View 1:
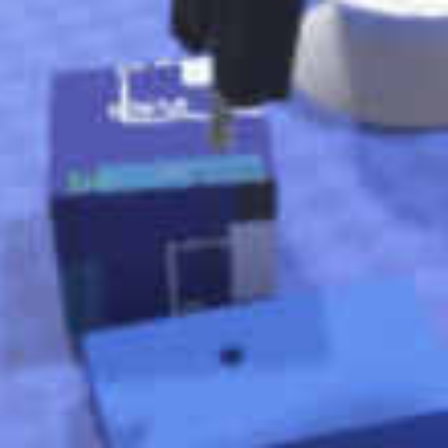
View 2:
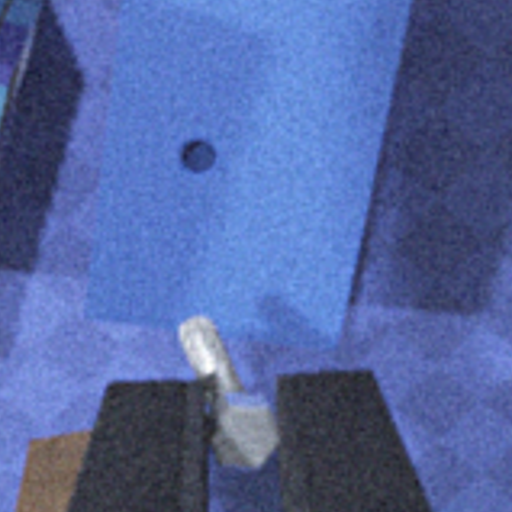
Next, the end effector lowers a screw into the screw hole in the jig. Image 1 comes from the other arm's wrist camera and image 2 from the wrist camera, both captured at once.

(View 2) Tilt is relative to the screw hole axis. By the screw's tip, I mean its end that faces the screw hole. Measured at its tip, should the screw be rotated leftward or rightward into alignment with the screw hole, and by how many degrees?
Rightward, 11°
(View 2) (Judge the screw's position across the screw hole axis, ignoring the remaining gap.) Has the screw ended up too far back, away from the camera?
Yes
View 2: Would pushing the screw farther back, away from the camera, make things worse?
Yes
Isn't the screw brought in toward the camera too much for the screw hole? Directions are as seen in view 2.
No
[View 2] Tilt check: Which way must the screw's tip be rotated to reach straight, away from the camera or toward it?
The tip must be rotated 2° toward the camera.
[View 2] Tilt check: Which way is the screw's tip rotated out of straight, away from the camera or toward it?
The tip is rotated 2° away from the camera.
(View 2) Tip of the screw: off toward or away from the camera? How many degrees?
Away, 2°
